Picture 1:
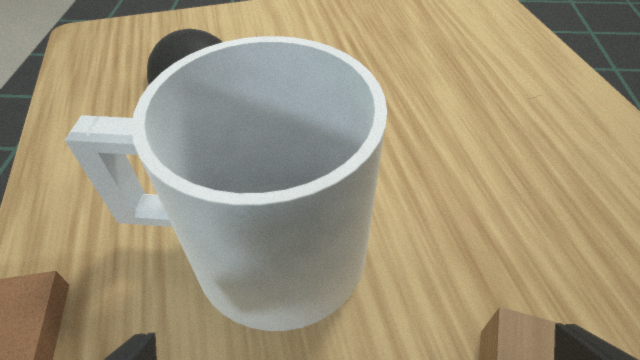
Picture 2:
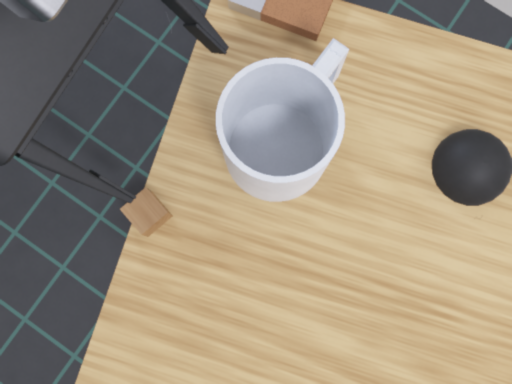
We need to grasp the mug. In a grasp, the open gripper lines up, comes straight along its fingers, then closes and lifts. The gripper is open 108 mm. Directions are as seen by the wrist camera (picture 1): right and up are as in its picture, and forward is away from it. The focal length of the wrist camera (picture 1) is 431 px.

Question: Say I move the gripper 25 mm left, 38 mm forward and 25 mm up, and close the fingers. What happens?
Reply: It's held firmly, and lifts cleanly.

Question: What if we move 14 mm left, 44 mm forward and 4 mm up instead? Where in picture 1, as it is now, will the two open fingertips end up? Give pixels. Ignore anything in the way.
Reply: (165, 301) and (453, 295)

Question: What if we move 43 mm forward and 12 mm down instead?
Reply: (201, 343) and (490, 337)
